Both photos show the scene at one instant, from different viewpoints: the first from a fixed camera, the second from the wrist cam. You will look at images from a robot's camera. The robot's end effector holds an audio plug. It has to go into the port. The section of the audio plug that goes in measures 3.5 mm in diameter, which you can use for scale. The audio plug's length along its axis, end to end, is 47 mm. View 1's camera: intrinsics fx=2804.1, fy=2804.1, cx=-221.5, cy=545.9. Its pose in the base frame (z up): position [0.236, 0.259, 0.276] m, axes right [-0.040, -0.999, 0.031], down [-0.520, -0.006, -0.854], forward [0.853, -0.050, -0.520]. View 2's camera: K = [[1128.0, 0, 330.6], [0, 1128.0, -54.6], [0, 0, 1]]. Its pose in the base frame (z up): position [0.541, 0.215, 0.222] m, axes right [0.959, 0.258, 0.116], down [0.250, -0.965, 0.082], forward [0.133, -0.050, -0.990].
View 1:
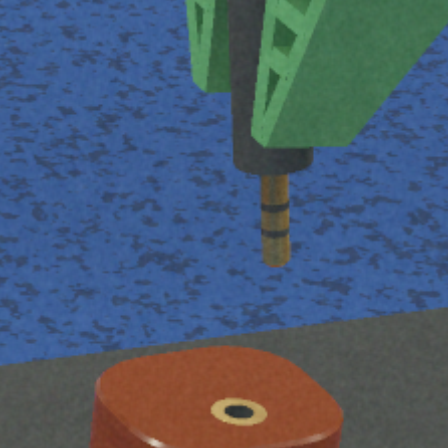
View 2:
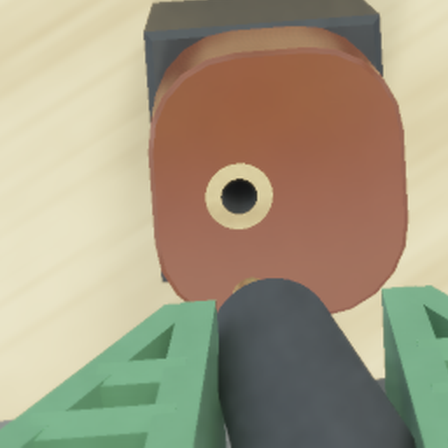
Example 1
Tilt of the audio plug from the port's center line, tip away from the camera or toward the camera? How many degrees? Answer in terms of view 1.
0°
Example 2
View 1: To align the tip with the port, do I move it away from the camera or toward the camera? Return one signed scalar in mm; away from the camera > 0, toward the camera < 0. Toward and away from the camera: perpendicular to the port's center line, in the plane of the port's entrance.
-1.5
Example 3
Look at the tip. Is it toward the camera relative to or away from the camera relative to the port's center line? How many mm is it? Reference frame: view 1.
Away, 1.5 mm
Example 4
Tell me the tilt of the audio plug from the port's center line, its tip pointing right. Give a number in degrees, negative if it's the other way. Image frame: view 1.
8
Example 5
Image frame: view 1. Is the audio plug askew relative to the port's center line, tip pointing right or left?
Right
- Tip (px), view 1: (276, 263)
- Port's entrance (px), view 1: (239, 412)
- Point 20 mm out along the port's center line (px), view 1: (257, 273)
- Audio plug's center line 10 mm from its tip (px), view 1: (274, 190)
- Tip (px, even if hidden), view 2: (250, 296)
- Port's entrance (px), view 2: (239, 196)
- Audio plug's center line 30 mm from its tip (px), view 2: (305, 417)
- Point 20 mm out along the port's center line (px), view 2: (247, 263)
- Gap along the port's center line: 21.0 mm
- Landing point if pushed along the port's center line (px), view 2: (241, 220)
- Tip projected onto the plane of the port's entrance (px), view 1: (256, 408)
